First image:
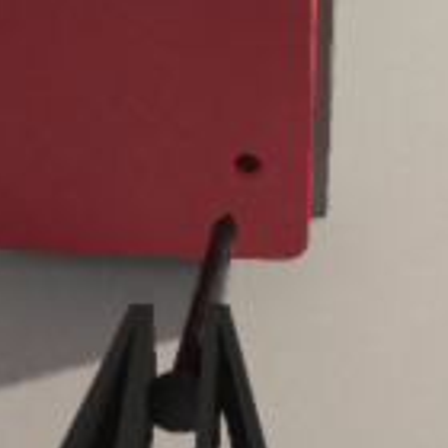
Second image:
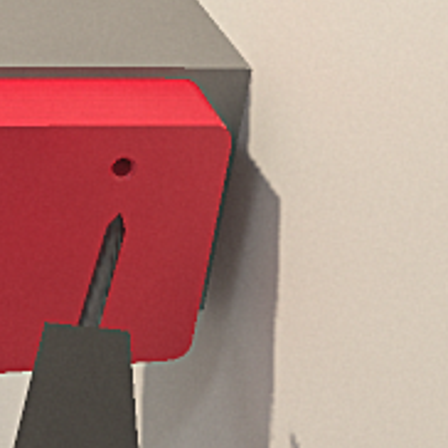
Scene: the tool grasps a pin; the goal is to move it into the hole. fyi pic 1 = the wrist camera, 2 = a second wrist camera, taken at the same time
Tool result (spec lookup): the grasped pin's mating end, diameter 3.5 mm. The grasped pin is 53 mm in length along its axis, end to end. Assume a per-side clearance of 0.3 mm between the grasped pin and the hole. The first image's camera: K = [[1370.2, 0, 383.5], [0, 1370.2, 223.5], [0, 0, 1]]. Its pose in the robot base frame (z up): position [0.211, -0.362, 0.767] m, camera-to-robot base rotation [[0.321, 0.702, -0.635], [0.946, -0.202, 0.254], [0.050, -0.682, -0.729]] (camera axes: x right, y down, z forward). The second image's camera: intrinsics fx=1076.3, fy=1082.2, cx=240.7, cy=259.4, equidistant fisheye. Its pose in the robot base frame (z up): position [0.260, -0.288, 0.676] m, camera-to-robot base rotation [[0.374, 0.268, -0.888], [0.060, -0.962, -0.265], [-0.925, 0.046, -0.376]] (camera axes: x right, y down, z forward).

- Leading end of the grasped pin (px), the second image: (120, 214)
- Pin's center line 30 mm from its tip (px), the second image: (92, 313)
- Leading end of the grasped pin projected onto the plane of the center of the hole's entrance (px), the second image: (102, 175)
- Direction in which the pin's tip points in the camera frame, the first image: [0.00, -0.40, 0.91]
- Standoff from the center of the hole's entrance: 13.7 mm
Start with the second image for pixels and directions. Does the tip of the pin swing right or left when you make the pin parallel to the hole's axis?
Left
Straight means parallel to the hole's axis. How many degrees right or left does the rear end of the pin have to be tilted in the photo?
21° right.
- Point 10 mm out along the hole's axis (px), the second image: (136, 196)
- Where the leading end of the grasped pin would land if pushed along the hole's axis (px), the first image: (236, 148)
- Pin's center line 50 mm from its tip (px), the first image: (181, 392)
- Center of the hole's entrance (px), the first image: (246, 166)
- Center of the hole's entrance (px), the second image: (123, 169)
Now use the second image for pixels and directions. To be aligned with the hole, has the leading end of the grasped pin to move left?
No
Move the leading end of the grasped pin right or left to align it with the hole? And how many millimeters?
Right, 4.0 mm
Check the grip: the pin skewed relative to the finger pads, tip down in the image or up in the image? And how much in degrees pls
Up, 4°
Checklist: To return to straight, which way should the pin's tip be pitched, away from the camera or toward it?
The tip should be pitched 11° toward the camera.
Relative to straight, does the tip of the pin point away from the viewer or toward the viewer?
away
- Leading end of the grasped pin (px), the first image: (229, 213)
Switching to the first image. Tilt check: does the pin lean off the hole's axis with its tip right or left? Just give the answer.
Right
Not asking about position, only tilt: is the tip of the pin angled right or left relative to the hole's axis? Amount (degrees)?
Right, 3°
